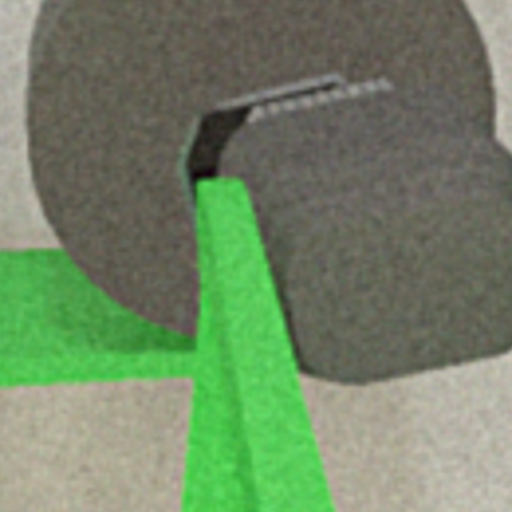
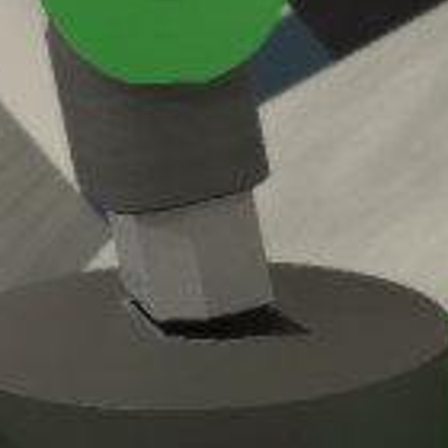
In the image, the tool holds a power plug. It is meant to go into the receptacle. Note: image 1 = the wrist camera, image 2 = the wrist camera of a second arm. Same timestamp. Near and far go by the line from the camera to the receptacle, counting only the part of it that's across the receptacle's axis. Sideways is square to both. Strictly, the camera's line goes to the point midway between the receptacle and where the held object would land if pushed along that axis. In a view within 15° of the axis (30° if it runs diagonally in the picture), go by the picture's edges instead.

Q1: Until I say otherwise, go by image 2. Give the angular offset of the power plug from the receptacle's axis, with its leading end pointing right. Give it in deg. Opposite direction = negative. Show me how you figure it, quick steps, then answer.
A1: Leading end at (189, 290)
20 mm back along its center line: (153, 115)
If it were straight, that would be at (173, 111)
The difference has a component of 19.7 px left
At about 9.29 px/mm, that's 19.7 / 9.29 = 2.1 mm
Its rear end leans asin(2.1 / 20) = 6° that way, so its leading end points right
=> 6
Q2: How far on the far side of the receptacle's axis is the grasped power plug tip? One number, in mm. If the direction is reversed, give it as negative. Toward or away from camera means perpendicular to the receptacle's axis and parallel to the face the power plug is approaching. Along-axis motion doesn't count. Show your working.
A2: Image 2: leading end at (189, 290), receptacle at (202, 311)
Image 1: leading end at (329, 144), receptacle at (280, 149)
Let g be the gap along the axis, d the offset away from image 2's camera, and s the offset to the right in image 2
s ≈ -1.2 mm
In image 2 it looks 2.3 mm out along the axis: 0.96 g + 0.27 d = 2.3
In image 1 it looks 5.0 mm across the axis (right is positive): 0.89 d - 0.46 s = 5.0
Solving: g = 1.0 mm, d = 5.0 mm
=> 5.0
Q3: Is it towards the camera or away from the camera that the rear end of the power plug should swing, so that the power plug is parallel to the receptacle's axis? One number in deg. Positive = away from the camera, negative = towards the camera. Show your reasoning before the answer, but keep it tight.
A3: If it were straight, the power plug would be seen about 75° from end-on
It's seen about 72° from end-on
Its rear end leans 75 - 72 = 3° towards the camera, so its leading end points away from the camera
=> 3
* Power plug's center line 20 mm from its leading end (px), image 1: (369, 213)
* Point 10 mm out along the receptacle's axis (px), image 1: (299, 191)
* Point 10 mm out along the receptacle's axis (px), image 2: (194, 217)
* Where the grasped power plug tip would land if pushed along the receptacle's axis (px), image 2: (190, 299)
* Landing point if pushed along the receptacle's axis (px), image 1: (327, 140)
